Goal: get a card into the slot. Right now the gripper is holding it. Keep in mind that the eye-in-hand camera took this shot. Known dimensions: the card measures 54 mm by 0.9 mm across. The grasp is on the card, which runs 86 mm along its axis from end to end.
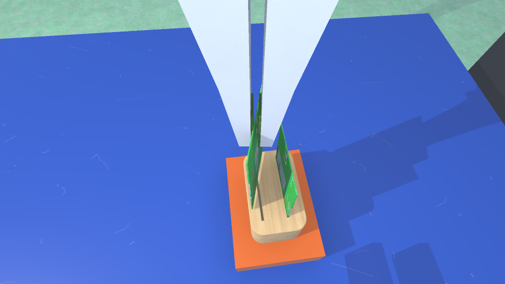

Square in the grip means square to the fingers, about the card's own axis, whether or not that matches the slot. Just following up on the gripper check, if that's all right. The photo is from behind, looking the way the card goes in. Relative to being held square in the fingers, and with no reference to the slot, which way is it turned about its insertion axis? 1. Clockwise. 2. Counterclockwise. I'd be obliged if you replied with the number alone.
1

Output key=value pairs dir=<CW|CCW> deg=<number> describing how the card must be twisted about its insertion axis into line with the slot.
dir=CCW deg=17

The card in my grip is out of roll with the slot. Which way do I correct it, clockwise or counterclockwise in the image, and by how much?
Counterclockwise, by 17°.

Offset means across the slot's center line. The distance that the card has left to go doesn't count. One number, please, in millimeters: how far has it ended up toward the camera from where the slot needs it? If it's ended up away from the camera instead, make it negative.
-7.6 mm
